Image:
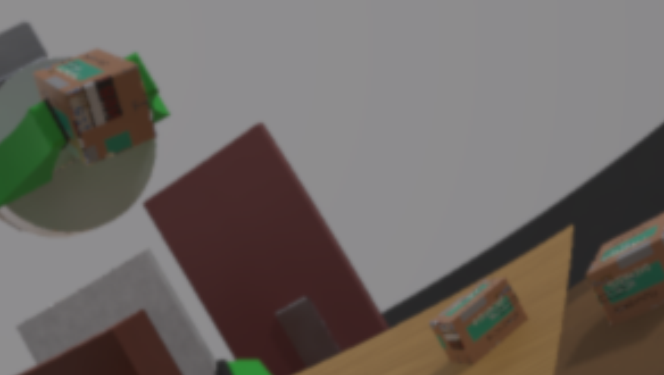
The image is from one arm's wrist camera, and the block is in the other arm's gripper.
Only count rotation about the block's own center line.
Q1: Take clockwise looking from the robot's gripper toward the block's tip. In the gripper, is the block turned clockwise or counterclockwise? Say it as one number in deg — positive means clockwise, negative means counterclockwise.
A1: -6.8

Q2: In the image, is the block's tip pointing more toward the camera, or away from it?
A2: toward

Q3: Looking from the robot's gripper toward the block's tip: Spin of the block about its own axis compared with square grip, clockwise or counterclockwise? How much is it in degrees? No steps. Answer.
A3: counterclockwise, 6.8 degrees
